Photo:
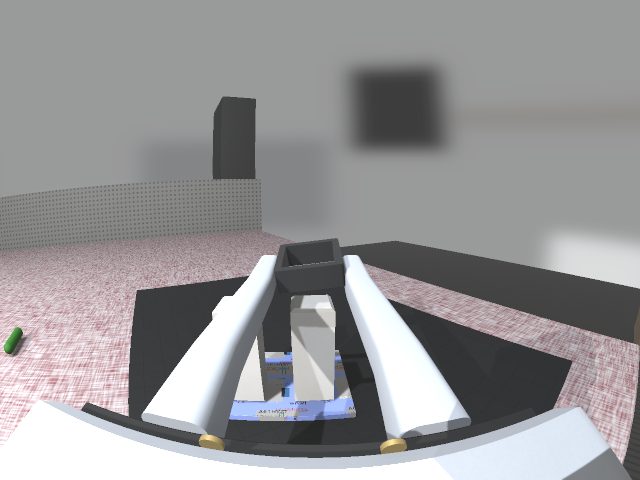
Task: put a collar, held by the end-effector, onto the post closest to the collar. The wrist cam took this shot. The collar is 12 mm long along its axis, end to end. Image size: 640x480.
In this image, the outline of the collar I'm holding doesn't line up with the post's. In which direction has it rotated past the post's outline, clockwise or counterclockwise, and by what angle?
Clockwise, 4°.

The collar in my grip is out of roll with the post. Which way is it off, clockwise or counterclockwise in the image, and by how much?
Clockwise, by 4°.

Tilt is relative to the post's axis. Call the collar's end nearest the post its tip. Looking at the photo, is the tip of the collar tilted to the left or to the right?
To the right.

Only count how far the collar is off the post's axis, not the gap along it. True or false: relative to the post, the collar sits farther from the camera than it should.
False

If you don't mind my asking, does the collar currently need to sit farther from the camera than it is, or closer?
farther

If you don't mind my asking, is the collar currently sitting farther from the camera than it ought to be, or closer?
closer

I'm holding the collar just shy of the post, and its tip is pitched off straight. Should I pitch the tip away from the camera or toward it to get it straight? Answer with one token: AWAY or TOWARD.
TOWARD
